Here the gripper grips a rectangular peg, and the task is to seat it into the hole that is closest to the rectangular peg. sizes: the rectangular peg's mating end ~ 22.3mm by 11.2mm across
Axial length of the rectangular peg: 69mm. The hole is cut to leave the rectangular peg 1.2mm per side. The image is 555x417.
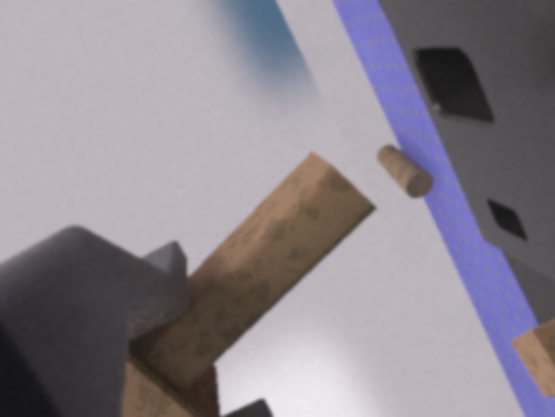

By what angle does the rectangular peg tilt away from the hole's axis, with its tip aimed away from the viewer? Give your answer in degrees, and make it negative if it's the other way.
-6

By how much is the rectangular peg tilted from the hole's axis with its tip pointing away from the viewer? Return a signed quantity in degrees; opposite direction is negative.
-6

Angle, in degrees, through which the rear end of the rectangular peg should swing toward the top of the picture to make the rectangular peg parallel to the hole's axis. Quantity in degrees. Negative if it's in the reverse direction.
18

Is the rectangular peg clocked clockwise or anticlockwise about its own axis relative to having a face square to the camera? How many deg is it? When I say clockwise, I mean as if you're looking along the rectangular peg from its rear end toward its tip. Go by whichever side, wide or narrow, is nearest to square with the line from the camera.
15 degrees clockwise
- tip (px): (342, 177)
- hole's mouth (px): (450, 86)
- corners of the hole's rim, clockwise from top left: (410, 51), (465, 50), (496, 127), (437, 114)
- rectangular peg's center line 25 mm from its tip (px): (245, 273)
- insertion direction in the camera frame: [0.87, -0.46, -0.19]
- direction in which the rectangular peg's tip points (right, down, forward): [0.66, -0.70, -0.27]
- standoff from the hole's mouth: 23.2 mm
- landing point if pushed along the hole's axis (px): (464, 114)
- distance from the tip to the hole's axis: 5.6 mm
